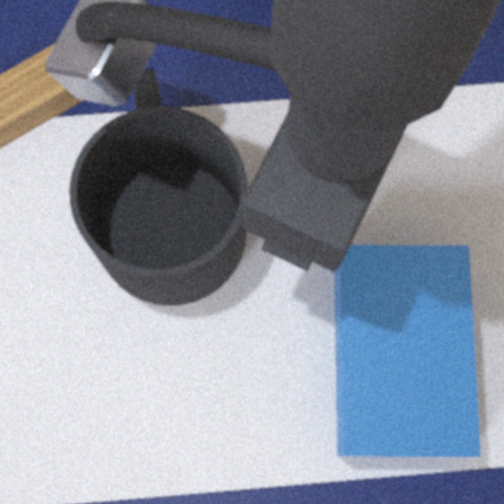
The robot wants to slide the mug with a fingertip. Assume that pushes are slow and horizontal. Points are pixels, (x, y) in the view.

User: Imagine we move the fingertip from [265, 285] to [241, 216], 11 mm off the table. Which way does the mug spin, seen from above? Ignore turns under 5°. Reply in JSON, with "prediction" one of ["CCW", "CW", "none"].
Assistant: {"prediction": "CCW"}
